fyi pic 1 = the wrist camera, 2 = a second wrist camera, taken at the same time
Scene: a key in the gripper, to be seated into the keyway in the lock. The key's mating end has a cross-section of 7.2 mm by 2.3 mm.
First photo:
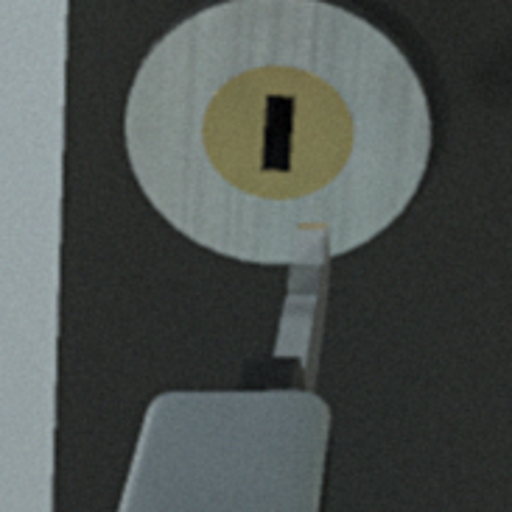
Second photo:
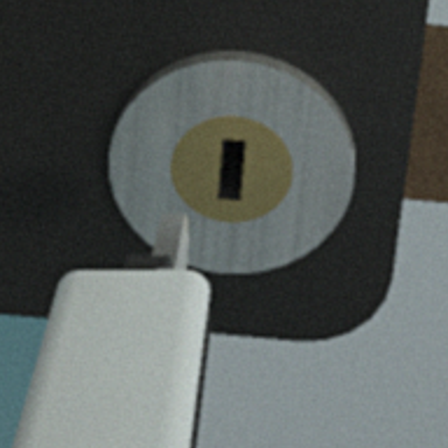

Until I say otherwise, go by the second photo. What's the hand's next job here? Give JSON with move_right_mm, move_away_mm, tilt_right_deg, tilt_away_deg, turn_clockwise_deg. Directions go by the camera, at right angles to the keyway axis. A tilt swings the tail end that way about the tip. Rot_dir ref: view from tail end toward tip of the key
{"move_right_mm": 4.4, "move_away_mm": 0.8, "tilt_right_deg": 0, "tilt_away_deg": 10, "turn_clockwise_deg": 6}
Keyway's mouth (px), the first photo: (278, 133)
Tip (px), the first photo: (315, 233)
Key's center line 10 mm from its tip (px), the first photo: (300, 327)
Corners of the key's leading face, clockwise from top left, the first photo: (300, 222), (329, 222), (330, 243), (302, 243)
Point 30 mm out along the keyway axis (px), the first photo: (234, 353)
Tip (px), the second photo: (176, 233)
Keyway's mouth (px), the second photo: (231, 169)
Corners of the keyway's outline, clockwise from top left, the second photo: (222, 138), (246, 140), (240, 201), (217, 198)
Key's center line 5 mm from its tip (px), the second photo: (171, 259)
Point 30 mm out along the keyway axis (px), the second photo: (201, 375)
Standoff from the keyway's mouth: 12.9 mm
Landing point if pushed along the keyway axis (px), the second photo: (192, 156)
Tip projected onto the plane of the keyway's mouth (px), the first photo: (327, 148)
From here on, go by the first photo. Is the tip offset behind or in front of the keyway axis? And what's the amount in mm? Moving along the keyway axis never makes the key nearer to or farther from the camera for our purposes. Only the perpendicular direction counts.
0.8 mm behind
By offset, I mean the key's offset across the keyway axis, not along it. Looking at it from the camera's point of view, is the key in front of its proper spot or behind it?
behind
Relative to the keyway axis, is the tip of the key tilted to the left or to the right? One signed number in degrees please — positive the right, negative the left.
0
